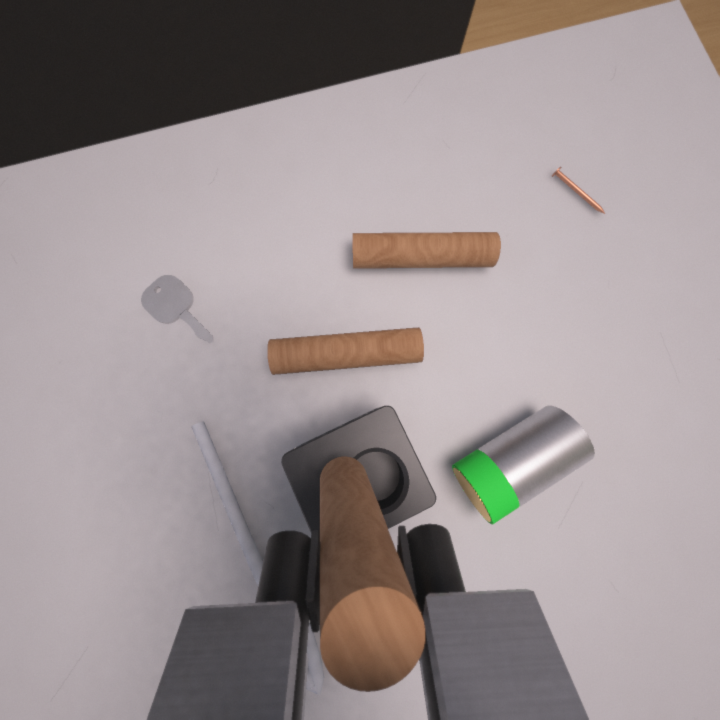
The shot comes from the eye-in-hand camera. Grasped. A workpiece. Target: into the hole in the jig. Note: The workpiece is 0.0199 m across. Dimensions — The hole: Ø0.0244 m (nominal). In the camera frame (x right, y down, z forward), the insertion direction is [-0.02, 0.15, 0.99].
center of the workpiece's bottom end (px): (343, 479)
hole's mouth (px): (376, 481)
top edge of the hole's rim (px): (376, 452)
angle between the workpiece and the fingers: 29.3°
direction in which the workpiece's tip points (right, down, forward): [-0.11, -0.02, 0.99]
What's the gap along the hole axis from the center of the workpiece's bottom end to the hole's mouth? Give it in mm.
Unclear from nearly end-on: probably 0 to 13 mm. A side view would settle it.
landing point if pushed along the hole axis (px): (343, 478)
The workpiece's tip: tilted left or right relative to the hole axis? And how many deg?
left, 5.6°
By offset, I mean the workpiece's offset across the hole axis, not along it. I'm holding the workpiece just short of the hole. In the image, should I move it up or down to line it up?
down
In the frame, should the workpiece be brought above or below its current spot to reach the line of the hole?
Below
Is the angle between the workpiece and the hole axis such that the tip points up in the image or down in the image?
up
